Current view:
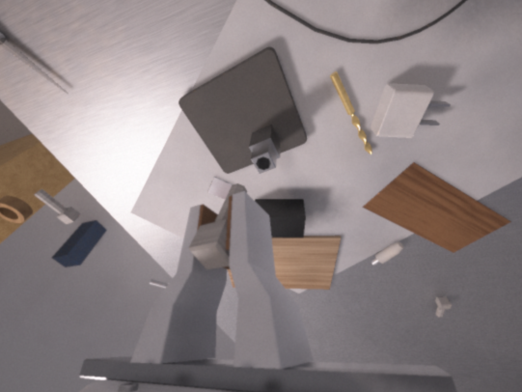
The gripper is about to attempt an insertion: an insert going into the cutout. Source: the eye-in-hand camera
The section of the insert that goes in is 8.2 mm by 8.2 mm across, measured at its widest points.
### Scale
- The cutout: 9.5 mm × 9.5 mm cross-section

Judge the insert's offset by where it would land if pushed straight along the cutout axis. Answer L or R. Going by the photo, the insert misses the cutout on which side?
L
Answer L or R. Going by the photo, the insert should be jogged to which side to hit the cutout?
R
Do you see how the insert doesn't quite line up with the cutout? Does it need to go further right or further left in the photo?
It needs to go further right.
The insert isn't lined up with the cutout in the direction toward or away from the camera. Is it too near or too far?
Too near
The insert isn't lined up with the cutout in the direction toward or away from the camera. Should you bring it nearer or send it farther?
Farther
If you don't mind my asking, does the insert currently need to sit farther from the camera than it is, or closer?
farther
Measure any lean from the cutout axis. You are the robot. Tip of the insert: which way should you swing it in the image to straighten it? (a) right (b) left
b
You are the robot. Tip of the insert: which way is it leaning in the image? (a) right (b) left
a
